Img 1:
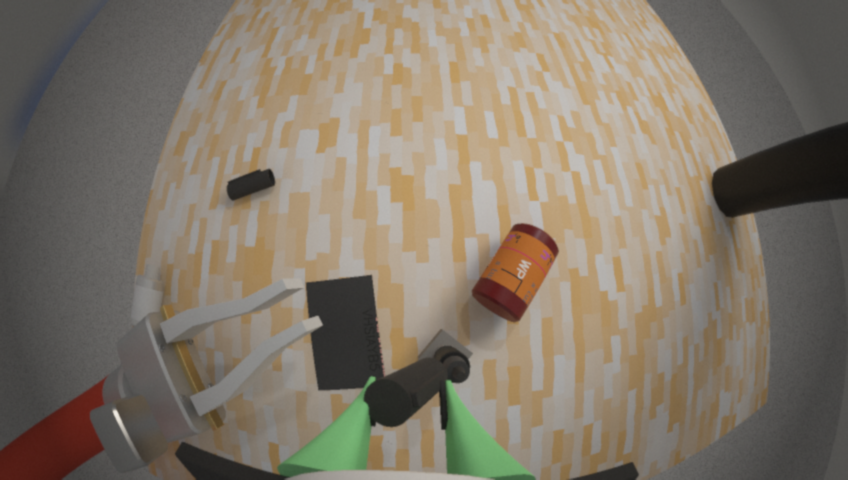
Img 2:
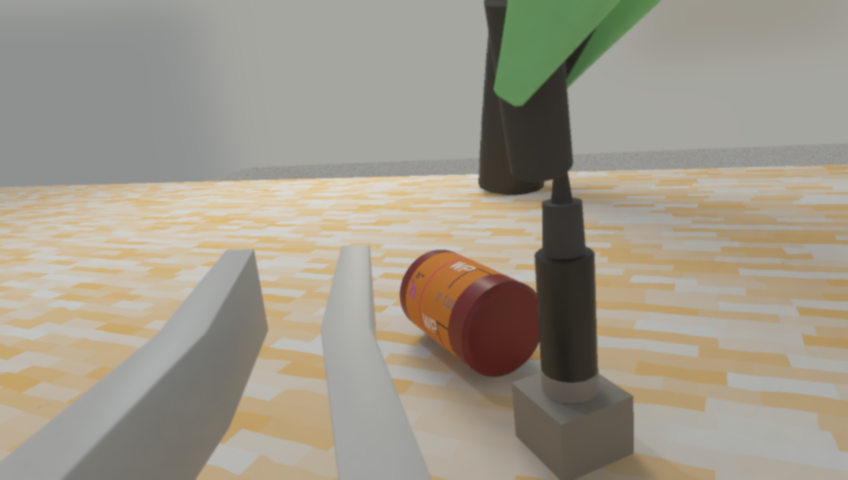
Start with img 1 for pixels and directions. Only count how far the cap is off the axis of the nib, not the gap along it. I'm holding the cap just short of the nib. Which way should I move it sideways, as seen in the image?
Right.
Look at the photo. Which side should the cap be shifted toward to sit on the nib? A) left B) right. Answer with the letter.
B
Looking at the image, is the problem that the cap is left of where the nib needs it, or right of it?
It's left of it.
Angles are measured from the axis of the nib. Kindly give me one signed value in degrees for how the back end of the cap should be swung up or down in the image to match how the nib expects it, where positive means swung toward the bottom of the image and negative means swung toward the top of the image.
-2°
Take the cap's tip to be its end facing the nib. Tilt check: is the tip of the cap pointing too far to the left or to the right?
right
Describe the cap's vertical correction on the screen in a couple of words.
Move it down
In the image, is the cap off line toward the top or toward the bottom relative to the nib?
Toward the top
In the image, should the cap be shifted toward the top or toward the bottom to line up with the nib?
Toward the bottom
